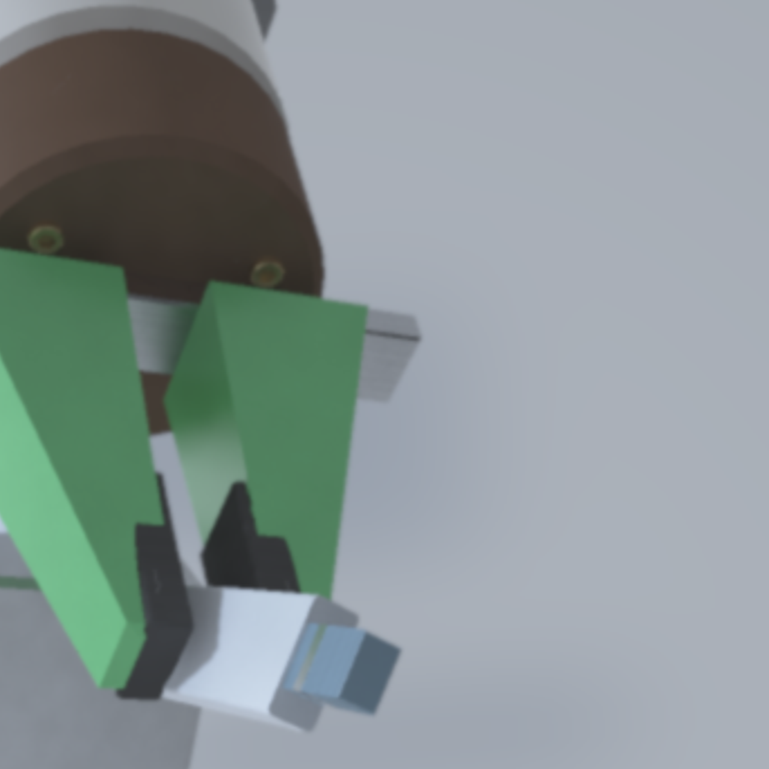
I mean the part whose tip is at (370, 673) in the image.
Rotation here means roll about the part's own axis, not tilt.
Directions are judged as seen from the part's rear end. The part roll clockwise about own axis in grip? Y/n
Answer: no
